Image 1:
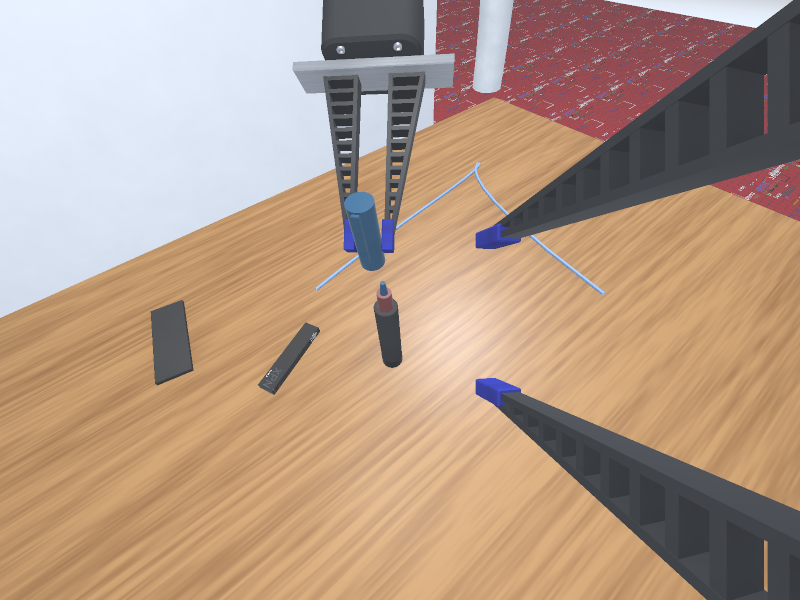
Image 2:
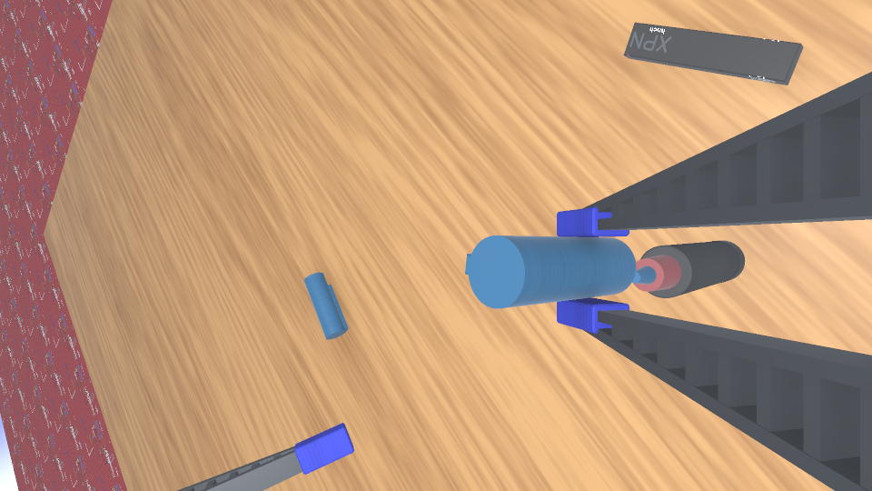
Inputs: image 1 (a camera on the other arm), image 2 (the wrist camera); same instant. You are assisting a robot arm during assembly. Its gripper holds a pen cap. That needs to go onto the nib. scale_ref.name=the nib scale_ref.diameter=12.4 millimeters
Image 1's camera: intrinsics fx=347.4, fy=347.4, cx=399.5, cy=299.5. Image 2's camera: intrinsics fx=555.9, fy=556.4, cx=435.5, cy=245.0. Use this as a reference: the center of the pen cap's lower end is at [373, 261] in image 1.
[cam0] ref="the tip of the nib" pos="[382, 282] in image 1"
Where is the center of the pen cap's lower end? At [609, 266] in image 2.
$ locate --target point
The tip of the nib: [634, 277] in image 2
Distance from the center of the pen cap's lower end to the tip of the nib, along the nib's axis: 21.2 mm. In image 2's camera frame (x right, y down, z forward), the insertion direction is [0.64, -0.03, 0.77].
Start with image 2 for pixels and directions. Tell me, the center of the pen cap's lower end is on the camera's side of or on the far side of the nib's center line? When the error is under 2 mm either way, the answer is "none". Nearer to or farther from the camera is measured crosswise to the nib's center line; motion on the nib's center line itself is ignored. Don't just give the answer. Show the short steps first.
Image 2: leading end at [609, 266], nib at [634, 277]
Image 1: leading end at [373, 261], nib at [382, 282]
Let g be the gap along the axis, d the offset away from image 2's camera, and s the offset downward in image 2
s ≈ -4.6 mm
In image 2 it looks 6.0 mm out along the axis: 0.36 g + 0.93 d + 0.03 s = 6.0
In image 1 it looks 15.0 mm out along the axis: 0.66 g - 0.75 d - 0.02 s = 15.0
Solving: g = 20.9 mm, d = -1.5 mm
Answer: none

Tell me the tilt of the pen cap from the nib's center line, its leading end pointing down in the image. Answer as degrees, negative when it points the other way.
3

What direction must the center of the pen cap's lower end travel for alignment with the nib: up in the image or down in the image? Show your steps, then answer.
Leading end at [609, 266], nib at [634, 277]
Gap along the axis ≈ 21.2 mm
Pushed straight on, it lands at [636, 262]
Its miss has a component of 14.5 px up in the image
Scale that way ≈ 3.15 px/mm
Offset = 14.5 / 3.15 = 4.6 mm
Answer: down

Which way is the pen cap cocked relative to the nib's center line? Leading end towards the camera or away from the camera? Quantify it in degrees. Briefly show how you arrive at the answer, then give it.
If it were straight, the pen cap would be seen about 23° from end-on
It's seen about 29° from end-on
Its back end leans 29 - 23 = 6° away from the camera, so its leading end points towards the camera
Answer: towards, 6°
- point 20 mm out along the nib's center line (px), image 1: [380, 263]
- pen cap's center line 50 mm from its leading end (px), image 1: [359, 204]
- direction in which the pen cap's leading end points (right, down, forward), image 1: [0.08, 0.53, 0.85]
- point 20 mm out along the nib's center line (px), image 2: [609, 282]
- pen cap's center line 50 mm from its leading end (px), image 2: [499, 271]
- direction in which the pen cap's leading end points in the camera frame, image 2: [0.72, 0.00, 0.69]
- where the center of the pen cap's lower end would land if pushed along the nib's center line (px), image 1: [376, 282]
